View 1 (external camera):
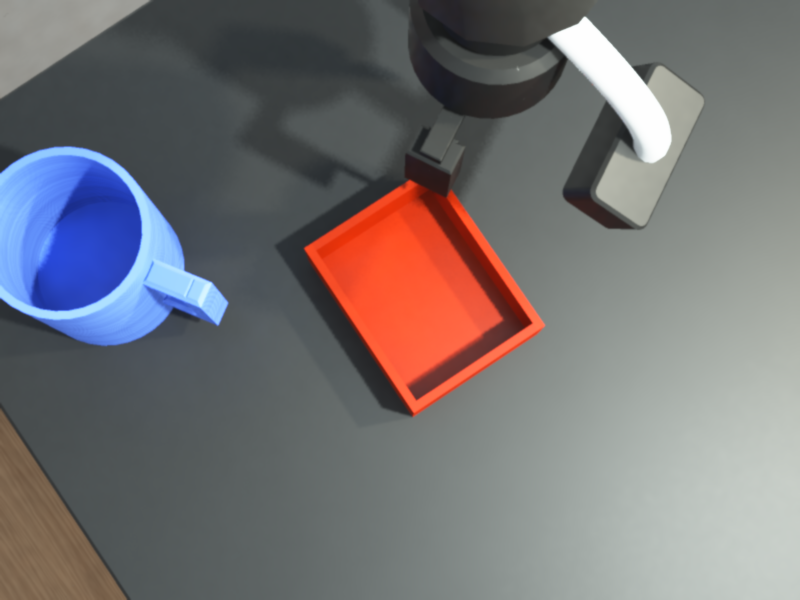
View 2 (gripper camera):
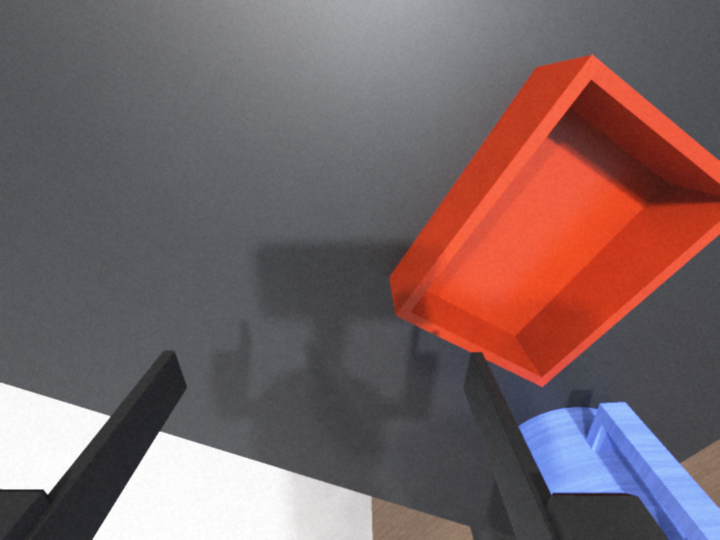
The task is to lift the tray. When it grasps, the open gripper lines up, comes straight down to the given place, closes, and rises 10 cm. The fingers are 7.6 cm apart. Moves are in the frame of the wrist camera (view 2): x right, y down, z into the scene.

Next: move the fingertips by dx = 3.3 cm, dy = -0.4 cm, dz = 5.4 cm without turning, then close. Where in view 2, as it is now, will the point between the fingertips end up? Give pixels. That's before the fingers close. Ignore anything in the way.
[412, 320]

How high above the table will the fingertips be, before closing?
1.5 cm

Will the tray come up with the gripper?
Yes
